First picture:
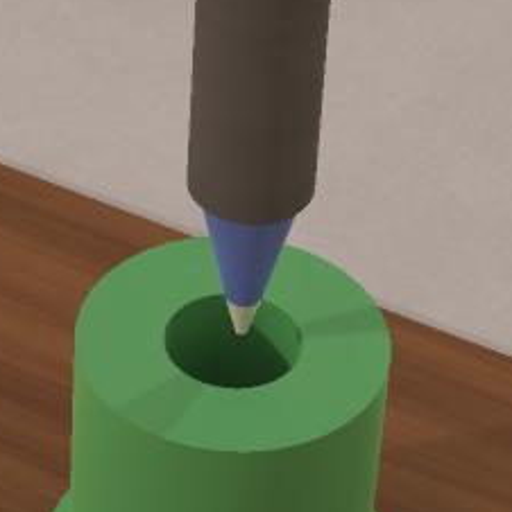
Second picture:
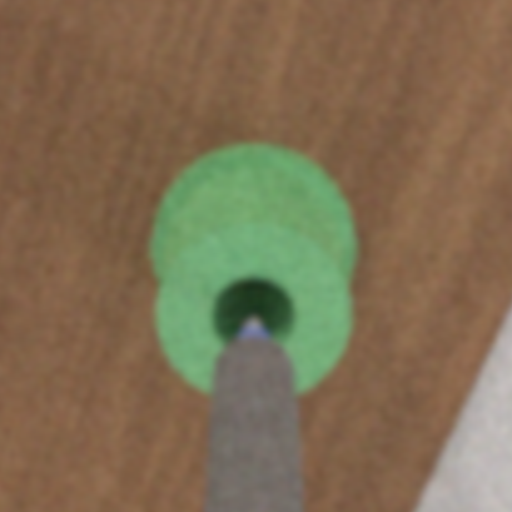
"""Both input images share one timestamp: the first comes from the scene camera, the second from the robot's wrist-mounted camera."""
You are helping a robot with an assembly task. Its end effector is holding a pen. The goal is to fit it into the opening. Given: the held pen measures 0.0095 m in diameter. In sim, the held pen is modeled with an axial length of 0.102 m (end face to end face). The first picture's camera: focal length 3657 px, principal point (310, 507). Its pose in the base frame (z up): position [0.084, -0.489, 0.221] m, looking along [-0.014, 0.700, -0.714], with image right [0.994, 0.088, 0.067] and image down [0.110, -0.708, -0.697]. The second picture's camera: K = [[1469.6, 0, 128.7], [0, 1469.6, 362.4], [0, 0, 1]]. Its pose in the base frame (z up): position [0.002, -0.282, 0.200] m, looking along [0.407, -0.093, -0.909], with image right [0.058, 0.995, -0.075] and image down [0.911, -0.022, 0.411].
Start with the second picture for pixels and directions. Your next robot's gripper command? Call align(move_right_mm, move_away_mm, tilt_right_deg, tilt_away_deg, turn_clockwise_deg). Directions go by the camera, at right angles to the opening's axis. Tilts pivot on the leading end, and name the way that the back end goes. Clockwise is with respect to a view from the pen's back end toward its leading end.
align(0.0, -0.6, 0, 0, 0)
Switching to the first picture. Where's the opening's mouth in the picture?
(233, 340)
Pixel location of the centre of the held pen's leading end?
(241, 330)
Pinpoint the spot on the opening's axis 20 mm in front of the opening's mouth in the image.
(247, 141)
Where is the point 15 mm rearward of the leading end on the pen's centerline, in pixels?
(251, 182)
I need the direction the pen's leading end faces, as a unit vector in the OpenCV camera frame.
[-0.06, 0.70, 0.71]
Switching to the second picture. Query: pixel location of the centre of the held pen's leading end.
(253, 324)
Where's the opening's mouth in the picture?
(253, 316)
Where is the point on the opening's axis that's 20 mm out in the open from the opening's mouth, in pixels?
(253, 384)
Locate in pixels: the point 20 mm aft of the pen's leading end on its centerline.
(253, 392)
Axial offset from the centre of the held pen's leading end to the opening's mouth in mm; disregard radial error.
1.2 mm
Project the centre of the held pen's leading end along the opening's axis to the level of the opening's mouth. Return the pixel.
(253, 320)
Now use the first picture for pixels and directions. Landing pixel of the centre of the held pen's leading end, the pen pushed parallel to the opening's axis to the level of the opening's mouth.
(240, 341)
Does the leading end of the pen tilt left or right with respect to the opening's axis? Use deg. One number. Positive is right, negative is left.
0
